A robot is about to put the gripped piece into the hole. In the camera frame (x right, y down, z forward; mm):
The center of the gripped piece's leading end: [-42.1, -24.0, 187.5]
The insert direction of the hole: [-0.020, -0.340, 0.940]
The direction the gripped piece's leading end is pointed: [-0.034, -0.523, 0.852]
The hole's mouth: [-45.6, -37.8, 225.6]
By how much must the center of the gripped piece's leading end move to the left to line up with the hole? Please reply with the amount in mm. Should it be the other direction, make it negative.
3
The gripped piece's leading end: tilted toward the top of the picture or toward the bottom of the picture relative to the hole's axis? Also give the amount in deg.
Up, 12°
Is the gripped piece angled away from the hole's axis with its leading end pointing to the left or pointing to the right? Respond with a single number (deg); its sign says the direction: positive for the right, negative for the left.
-1
